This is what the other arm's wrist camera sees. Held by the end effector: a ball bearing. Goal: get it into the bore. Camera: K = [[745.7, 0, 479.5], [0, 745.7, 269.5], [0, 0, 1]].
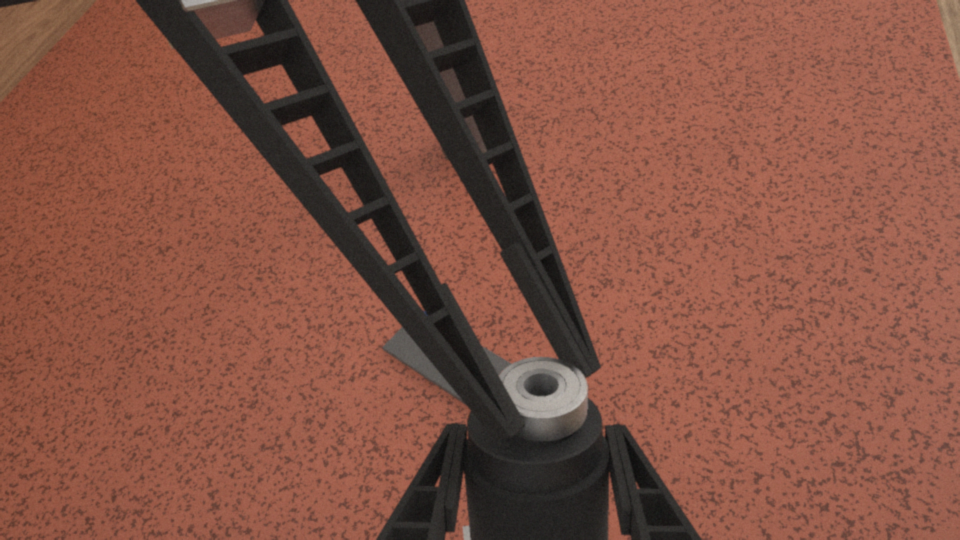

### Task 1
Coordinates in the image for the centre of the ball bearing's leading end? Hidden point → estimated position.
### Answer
[541, 408]

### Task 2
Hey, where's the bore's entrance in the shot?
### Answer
[534, 418]

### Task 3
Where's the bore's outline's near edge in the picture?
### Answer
[534, 447]

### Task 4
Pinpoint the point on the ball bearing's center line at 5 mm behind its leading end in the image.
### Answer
[541, 390]

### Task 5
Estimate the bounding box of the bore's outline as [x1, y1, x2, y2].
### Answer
[488, 392, 580, 447]

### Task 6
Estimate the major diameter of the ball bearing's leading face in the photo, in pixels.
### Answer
91 px

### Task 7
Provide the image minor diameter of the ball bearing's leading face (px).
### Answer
62 px

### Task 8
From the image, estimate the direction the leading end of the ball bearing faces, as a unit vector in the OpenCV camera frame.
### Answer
[0.06, 0.85, 0.53]

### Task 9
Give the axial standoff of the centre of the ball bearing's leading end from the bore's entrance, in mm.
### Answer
2.5 mm

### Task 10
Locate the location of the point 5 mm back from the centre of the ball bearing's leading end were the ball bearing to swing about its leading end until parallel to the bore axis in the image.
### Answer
[540, 388]

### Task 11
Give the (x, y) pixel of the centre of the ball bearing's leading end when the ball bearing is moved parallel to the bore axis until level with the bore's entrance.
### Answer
[541, 418]

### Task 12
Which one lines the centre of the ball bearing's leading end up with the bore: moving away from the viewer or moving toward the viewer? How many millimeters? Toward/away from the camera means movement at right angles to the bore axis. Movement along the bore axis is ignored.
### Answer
0.0 mm

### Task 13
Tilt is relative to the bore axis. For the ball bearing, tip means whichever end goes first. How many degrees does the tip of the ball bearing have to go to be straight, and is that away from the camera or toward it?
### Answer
7°, toward the camera

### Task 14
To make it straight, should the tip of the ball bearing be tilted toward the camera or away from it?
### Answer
The tip should be tilted 7° toward the camera.
